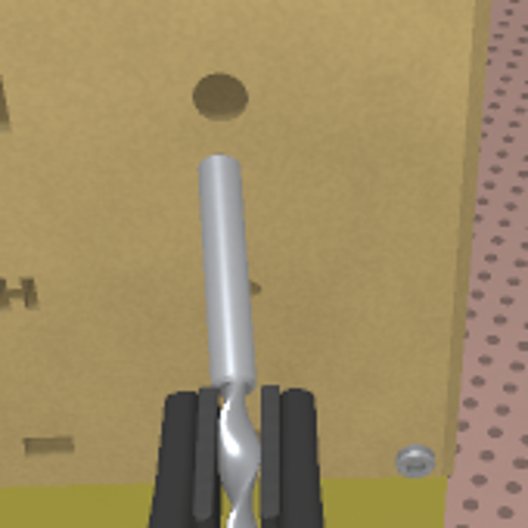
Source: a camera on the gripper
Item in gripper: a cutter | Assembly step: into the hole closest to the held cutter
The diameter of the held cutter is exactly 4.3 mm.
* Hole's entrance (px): x=220, y=97
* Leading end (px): x=219, y=164
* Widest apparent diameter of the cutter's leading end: 34 px
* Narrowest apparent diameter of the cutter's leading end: 21 px
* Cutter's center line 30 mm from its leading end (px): x=237, y=431
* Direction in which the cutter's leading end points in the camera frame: [-0.08, -0.91, 0.41]
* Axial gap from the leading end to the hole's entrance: 8 mm
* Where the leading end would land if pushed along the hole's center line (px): x=221, y=121
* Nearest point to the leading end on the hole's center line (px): x=218, y=140
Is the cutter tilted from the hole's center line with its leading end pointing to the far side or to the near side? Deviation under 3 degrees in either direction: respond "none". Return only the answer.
Near side
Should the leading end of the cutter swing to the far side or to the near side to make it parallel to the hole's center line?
Far side
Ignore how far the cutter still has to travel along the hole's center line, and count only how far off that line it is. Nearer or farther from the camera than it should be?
farther
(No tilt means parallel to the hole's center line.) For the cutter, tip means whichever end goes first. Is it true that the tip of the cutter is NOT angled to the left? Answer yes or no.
no
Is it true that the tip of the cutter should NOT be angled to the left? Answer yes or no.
yes
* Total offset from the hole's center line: 3 mm
